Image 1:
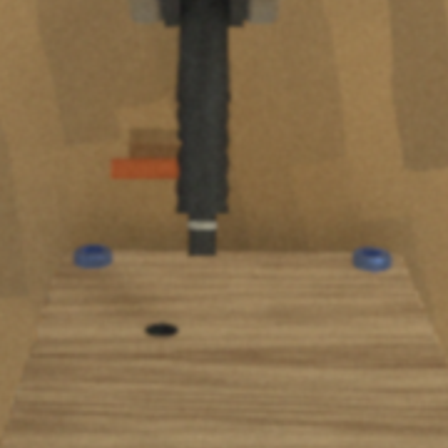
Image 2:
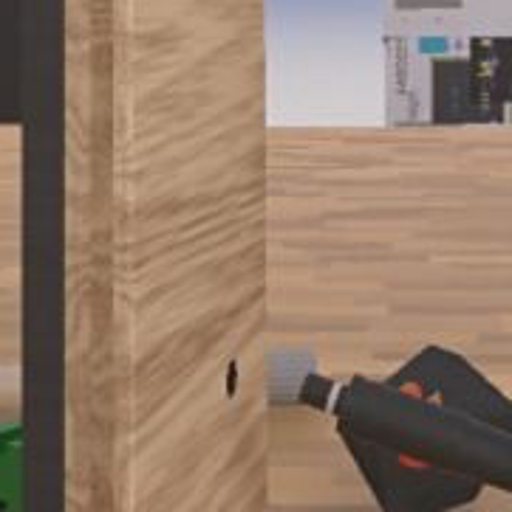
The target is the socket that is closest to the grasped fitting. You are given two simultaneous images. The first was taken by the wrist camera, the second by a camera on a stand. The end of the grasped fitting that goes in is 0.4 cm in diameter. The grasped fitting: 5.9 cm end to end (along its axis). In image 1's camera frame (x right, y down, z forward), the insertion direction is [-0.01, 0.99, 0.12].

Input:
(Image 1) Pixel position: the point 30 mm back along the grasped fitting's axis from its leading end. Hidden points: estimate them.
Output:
[203, 39]
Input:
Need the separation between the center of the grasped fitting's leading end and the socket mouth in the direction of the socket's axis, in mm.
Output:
11.2 mm
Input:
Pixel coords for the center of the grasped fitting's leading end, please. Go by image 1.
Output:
[201, 255]
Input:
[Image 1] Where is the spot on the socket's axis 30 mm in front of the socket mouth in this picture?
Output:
[162, 120]
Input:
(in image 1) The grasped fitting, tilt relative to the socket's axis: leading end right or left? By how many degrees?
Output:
0°
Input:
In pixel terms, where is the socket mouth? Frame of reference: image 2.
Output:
[231, 378]
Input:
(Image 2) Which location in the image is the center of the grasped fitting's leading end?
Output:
[304, 386]
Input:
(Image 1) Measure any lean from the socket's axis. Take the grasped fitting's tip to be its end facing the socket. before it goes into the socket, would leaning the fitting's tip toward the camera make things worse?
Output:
yes
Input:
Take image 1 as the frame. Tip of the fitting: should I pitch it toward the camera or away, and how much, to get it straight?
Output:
Away, 17°
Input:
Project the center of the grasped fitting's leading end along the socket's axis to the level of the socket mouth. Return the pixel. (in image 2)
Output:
[219, 382]
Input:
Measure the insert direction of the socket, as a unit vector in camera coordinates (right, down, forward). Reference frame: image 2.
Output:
[-0.98, 0.02, 0.22]
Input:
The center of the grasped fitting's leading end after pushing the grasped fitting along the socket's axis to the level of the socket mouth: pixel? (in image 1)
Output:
[201, 333]
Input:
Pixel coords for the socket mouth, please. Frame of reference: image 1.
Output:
[161, 330]
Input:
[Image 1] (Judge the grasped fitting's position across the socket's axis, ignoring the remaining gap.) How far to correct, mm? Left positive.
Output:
5.5 mm
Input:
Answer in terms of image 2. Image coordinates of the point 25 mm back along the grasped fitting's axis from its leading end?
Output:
[492, 456]
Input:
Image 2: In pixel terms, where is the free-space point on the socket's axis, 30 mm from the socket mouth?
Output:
[458, 389]
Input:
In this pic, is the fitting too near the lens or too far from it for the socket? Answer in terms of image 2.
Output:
Too near
